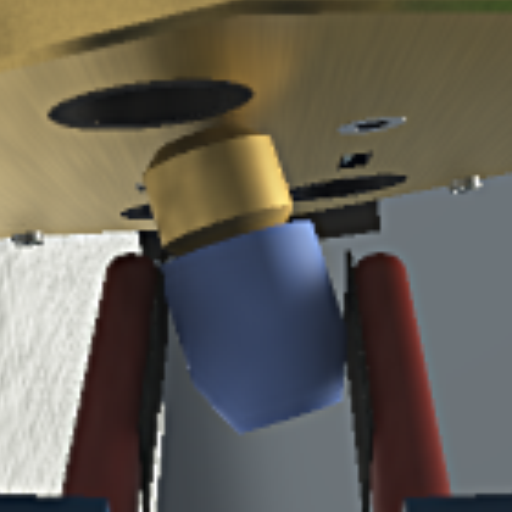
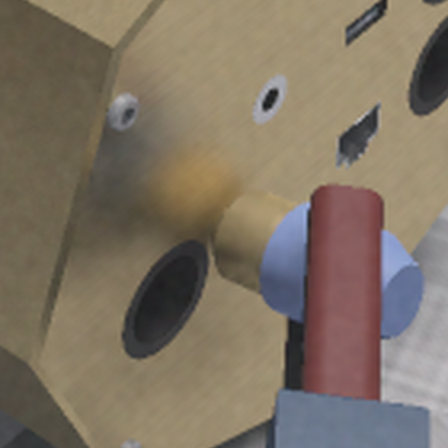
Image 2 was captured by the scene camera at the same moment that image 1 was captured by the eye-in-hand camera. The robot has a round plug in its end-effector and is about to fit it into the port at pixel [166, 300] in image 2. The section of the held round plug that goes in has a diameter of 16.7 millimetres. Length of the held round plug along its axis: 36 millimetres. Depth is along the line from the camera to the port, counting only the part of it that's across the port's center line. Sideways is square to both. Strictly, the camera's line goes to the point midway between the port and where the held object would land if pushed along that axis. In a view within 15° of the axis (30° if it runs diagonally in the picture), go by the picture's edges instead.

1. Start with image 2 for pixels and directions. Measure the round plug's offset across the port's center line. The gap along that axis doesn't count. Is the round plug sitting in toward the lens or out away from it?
out
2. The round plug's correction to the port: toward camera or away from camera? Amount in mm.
Toward camera, 6.4 mm.
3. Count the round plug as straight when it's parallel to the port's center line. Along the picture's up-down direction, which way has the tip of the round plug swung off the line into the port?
Downward
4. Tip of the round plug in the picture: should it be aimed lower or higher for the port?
higher
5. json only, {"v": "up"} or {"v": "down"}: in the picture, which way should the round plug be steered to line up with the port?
{"v": "down"}
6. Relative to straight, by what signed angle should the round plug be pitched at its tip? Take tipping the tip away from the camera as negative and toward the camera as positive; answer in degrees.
+9°
